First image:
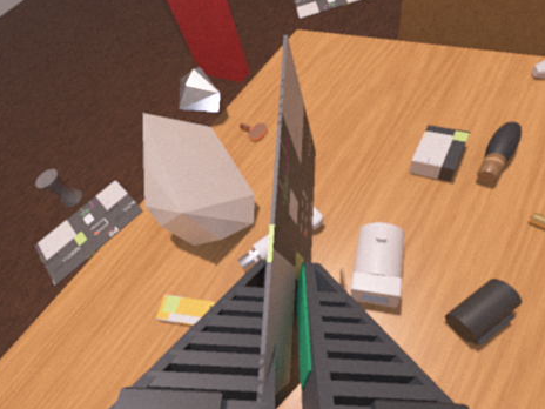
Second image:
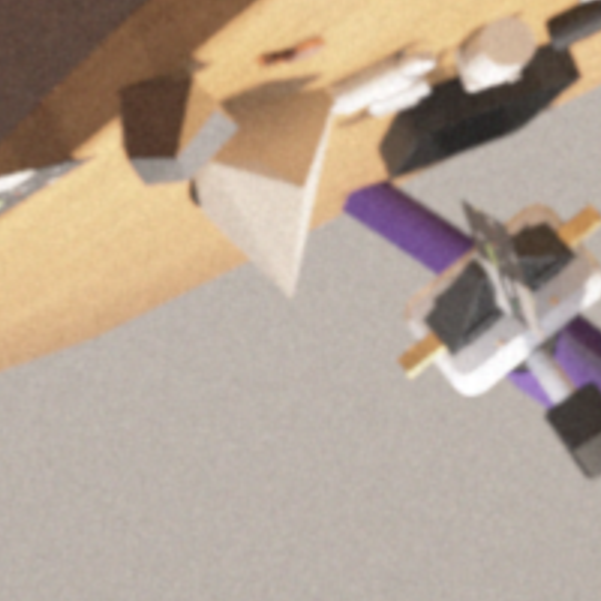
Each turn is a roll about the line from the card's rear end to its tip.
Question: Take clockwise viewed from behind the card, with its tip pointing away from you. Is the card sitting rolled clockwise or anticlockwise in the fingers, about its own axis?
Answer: Anticlockwise
